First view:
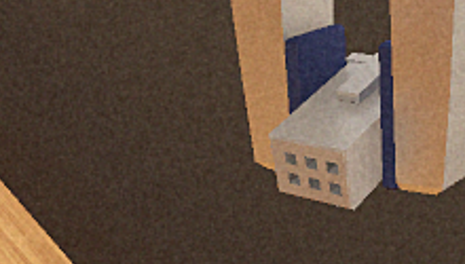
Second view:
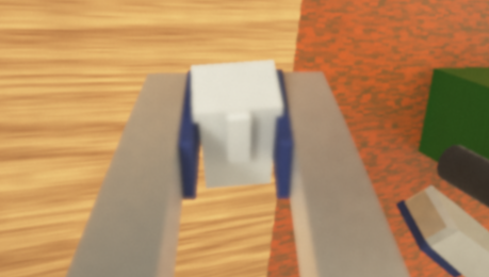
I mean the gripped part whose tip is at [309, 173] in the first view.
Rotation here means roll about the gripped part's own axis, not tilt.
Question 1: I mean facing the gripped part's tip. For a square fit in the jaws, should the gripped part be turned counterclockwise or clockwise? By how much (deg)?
Counterclockwise, 5°
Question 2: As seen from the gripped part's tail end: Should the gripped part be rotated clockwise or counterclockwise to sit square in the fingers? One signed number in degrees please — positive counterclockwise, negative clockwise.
-5
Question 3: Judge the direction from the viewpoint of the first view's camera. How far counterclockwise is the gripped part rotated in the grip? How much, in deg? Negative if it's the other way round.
-5
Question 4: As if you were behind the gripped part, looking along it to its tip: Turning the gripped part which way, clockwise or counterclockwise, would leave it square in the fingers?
Clockwise
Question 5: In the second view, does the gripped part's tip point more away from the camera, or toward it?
Away
